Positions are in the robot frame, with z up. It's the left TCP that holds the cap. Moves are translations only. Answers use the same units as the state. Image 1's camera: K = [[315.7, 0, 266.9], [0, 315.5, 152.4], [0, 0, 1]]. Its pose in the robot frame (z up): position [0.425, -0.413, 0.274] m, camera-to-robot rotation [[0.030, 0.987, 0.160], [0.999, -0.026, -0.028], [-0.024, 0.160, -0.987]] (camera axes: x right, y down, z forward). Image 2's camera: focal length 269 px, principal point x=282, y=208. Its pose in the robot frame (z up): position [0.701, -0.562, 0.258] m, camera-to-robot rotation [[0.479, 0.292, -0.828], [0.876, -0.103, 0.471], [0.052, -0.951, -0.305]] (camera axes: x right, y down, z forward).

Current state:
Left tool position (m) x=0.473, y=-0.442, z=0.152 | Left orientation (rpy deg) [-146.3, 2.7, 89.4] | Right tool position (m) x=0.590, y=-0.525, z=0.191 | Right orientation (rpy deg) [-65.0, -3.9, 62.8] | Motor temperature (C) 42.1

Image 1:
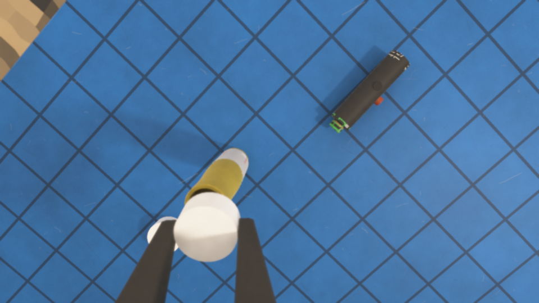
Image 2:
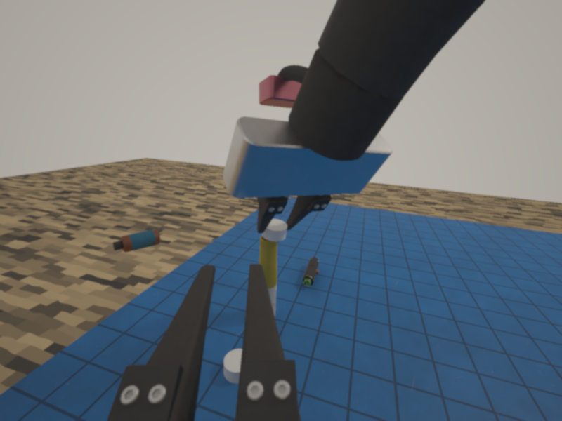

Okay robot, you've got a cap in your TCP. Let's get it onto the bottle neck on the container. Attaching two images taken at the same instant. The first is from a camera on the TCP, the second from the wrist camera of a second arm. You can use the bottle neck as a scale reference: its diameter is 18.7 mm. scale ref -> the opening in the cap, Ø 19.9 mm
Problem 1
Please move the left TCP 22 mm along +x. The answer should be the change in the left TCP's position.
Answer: x=0.022, y=0.000, z=0.000
